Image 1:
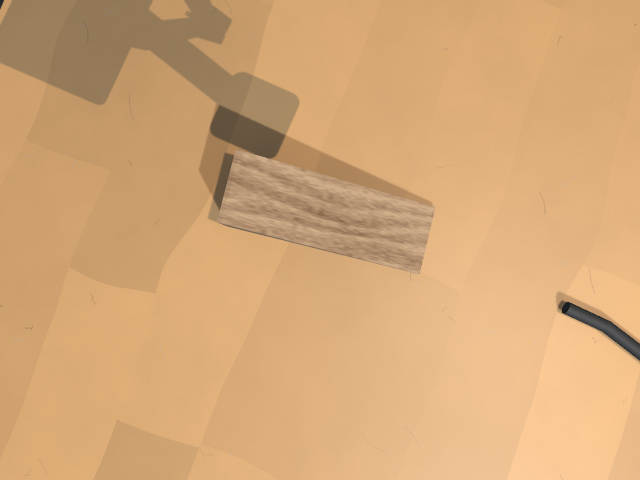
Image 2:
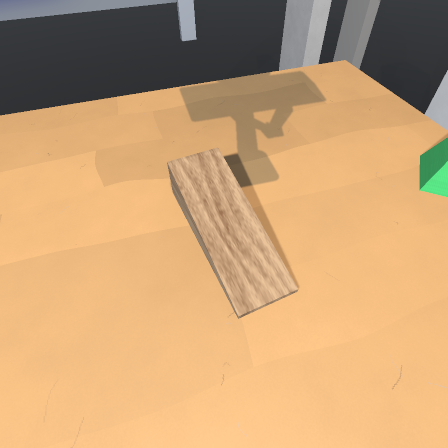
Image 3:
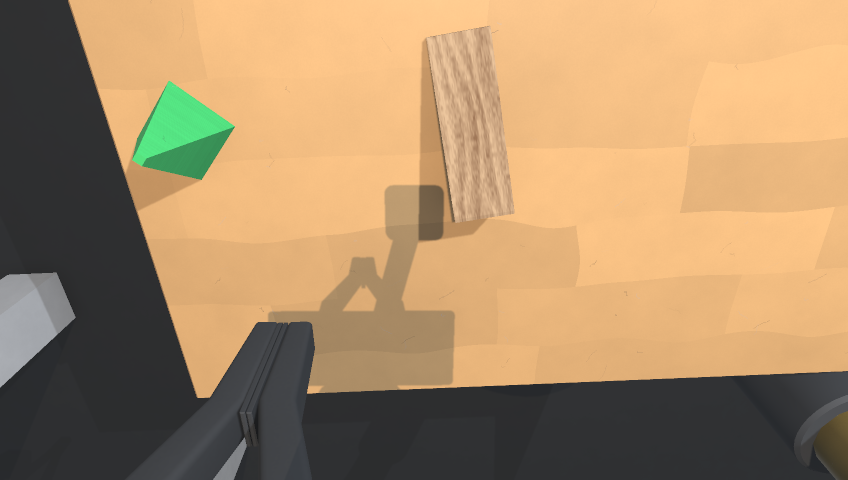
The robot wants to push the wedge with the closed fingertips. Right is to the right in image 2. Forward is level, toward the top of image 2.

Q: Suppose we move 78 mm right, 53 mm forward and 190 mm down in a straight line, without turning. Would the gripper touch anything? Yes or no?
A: No
